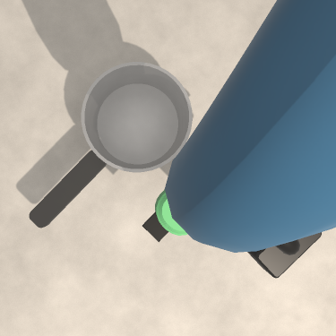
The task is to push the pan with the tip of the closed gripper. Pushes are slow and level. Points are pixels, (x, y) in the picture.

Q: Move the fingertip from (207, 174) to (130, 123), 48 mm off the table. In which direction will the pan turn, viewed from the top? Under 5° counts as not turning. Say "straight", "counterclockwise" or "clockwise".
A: straight
